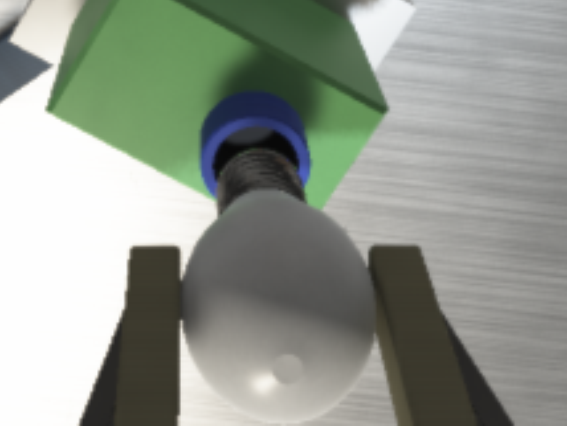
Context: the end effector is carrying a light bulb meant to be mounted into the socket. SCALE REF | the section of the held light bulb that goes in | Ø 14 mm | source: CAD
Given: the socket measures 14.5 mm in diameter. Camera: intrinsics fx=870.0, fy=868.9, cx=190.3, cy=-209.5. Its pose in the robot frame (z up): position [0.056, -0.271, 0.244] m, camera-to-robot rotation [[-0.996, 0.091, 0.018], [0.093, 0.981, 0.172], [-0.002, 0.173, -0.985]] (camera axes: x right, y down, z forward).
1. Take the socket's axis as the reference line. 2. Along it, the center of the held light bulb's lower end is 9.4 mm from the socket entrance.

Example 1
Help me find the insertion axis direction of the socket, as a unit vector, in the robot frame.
[0.00, 0.00, -1.00]
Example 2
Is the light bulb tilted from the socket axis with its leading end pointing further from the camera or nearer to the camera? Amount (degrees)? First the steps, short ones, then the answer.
If it were straight, the light bulb would be seen about 35° from end-on
It's seen about 26° from end-on
Its back end leans 35 - 26 = 9° nearer to the camera, so its leading end points further from the camera
So: further, 9°
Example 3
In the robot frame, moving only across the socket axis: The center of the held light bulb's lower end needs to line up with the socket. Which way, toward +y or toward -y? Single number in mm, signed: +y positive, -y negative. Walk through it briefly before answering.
Move to the right ≈ -0.1 mm, along [-1.00, -0.03, 0.00]
Move further from the camera ≈ 2.0 mm, along [-0.03, 1.00, 0.00]
y: -0.1 × -0.03 + 2.0 × 1.0 = 2.0 mm
So: 2.0
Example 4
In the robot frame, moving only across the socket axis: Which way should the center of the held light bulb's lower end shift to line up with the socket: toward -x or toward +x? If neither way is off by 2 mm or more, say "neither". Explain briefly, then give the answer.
Move to the right ≈ -0.1 mm, along [-1.00, -0.03, 0.00]
Move further from the camera ≈ 2.0 mm, along [-0.03, 1.00, 0.00]
x: -0.1 × -1.0 + 2.0 × -0.03 = 0.0 mm
So: neither
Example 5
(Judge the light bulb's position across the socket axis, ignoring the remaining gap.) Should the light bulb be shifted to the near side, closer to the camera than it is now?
No
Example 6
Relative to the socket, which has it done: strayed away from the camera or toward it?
toward
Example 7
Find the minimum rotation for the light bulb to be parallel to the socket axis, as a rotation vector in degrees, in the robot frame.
[-9, 1, 0]
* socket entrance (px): (255, 166)
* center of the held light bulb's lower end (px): (259, 190)
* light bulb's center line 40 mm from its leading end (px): (286, 363)
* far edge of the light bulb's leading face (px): (264, 232)
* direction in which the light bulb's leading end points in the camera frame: [0.00, -0.02, 1.00]
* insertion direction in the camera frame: [0.00, -0.17, 0.98]
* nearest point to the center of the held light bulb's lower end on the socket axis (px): (260, 201)
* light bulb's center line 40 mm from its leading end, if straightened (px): (286, 416)
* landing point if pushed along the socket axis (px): (255, 155)
